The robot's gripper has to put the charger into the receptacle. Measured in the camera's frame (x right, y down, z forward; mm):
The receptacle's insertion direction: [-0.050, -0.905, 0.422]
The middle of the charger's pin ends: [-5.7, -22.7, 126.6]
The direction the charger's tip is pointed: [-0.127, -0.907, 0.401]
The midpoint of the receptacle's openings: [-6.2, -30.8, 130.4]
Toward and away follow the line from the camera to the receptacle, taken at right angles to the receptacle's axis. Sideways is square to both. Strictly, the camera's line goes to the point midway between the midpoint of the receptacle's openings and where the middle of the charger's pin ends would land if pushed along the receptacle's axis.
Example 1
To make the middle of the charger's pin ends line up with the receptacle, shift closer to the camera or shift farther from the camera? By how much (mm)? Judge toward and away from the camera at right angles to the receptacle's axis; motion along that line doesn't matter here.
0 mm
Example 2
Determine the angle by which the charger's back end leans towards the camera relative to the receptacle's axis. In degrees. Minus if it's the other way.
-1
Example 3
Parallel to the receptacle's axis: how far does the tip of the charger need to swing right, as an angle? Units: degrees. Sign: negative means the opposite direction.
4
